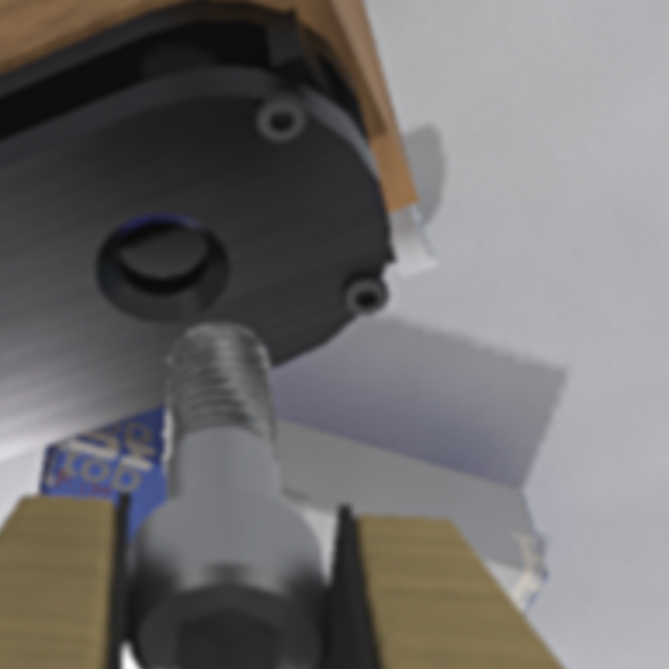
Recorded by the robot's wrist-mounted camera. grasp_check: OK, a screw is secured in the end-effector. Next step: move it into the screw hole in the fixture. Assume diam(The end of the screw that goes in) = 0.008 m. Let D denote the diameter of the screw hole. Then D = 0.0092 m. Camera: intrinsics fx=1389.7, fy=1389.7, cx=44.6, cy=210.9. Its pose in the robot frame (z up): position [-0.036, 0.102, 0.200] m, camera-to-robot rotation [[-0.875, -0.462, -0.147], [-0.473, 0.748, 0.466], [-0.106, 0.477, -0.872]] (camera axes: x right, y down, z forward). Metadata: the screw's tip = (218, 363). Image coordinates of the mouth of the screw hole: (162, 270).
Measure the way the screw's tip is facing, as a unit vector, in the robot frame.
[0.02, -0.01, -1.00]
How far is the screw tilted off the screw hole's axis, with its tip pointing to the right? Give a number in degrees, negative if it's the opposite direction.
1
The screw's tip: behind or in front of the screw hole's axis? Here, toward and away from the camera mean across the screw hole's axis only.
In front
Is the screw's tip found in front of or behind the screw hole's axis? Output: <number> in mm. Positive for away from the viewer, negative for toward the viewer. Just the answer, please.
-9.1
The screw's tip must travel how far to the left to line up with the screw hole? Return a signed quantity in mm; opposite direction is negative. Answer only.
4.5
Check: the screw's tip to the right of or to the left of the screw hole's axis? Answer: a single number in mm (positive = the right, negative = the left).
4.5
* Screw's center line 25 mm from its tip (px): (226, 600)
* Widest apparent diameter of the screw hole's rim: 96 px
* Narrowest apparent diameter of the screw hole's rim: 77 px
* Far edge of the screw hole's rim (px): (164, 307)
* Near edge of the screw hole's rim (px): (160, 230)
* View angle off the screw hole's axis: 36°
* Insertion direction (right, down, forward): [0.06, -0.55, 0.83]
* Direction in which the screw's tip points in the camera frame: [0.09, -0.49, 0.87]
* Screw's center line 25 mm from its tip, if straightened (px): (234, 619)
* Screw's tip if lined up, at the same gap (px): (164, 450)
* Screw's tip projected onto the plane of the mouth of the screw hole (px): (206, 189)
